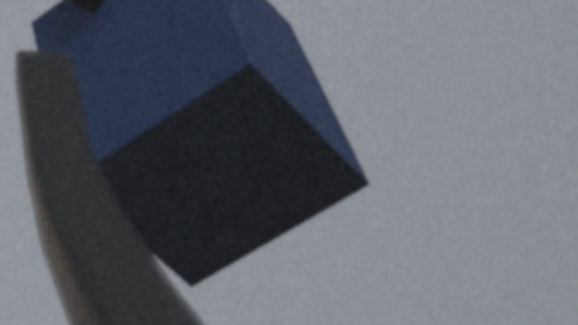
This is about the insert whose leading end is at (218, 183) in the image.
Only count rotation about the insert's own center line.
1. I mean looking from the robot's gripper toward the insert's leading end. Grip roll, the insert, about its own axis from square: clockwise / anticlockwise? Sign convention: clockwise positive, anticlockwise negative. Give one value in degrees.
-15
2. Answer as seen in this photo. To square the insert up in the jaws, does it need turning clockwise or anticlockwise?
Anticlockwise
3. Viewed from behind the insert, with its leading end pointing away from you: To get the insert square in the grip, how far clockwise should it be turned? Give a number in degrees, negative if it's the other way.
15
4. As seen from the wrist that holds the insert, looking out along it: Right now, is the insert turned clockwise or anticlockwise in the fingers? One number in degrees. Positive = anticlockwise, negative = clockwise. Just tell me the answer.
15
